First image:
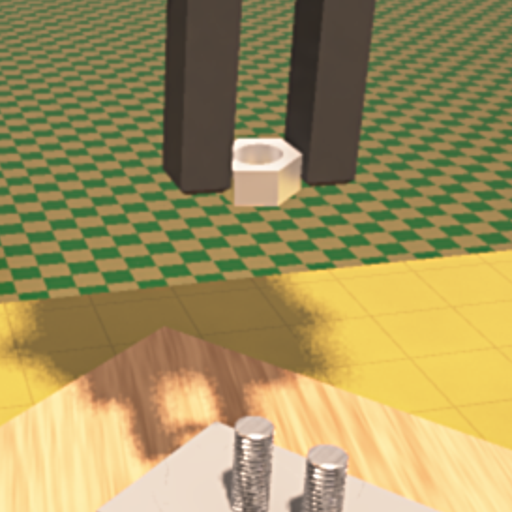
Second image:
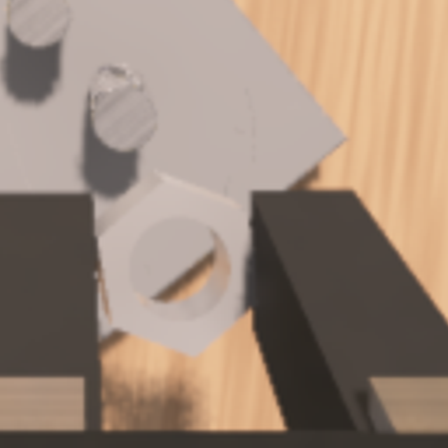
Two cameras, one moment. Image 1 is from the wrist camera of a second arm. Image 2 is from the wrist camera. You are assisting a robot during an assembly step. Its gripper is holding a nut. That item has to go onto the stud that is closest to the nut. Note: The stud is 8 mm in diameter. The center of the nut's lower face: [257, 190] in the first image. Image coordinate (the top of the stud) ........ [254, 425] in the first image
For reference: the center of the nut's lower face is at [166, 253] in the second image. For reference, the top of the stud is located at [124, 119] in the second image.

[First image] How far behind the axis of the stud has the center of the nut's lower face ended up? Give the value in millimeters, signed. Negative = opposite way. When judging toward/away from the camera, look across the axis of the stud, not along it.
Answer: 2.3
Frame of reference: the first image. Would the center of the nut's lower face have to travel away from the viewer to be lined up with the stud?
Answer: No
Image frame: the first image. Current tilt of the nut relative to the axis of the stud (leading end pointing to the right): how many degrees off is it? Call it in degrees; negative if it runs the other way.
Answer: 2.6
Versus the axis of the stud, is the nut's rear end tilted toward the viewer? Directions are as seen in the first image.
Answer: Yes
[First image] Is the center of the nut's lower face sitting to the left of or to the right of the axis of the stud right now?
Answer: Left
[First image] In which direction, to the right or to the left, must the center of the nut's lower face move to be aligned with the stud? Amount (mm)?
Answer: 2.1 mm right
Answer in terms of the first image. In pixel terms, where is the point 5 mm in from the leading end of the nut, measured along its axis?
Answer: [258, 163]
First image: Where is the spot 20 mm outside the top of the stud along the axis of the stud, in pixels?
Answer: [260, 335]
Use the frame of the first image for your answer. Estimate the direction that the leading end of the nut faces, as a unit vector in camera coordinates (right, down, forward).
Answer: [0.06, 0.81, 0.59]
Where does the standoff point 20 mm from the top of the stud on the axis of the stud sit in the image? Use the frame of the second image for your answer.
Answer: [134, 155]
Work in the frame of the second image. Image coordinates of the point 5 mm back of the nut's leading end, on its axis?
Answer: [176, 264]
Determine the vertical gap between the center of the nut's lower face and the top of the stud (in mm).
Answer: 47.3
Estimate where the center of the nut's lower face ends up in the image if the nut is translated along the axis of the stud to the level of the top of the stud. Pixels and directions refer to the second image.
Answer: [134, 143]
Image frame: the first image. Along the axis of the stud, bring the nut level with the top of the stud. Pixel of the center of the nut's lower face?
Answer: [244, 418]
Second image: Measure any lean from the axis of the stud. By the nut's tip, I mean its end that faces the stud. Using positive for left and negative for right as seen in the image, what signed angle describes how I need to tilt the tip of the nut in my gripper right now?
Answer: -4.4°
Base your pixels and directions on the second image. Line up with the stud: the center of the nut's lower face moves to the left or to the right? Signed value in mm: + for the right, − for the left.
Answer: -1.2
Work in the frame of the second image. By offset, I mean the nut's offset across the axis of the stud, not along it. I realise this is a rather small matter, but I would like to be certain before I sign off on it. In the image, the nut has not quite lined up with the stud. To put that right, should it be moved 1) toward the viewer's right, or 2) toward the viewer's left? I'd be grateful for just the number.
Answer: 2
